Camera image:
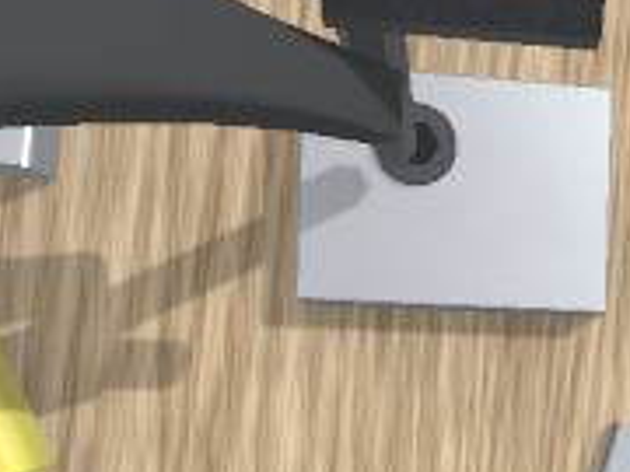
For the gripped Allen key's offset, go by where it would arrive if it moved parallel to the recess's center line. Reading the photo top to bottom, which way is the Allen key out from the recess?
Toward the bottom
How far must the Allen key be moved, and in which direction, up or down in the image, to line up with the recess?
3 mm up
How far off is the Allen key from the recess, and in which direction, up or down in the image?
3 mm down
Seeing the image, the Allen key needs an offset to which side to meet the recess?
The right
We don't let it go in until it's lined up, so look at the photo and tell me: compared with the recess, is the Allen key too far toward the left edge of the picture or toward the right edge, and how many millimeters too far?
Toward the left edge, 3 mm
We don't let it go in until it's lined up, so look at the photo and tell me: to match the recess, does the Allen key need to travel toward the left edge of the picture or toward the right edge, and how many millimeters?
Toward the right edge, 3 mm
